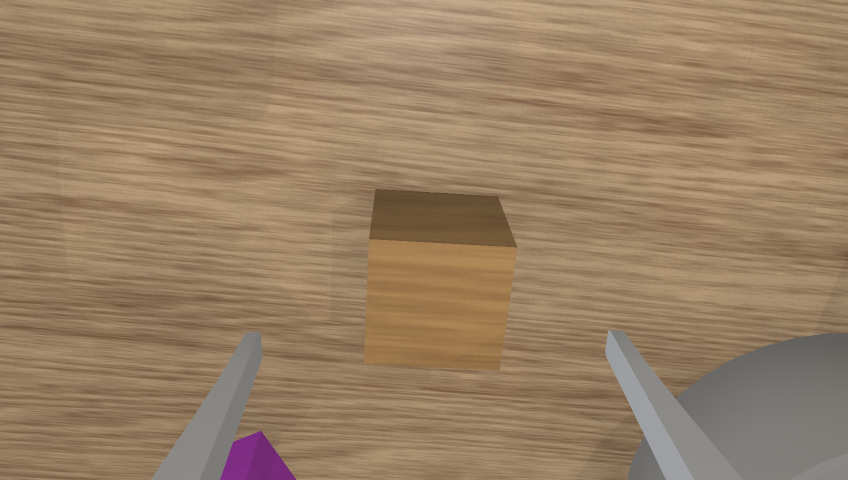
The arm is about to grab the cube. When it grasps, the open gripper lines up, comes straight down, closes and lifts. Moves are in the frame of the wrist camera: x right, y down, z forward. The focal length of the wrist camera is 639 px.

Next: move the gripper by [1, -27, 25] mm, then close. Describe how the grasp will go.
It's held firmly, and lifts cleanly.

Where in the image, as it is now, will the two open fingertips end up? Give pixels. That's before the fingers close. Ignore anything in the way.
[289, 223] and [584, 223]

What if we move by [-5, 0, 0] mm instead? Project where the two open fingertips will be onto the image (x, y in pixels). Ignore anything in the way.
[237, 342] and [583, 340]

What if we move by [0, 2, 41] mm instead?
[297, 325] and [566, 324]
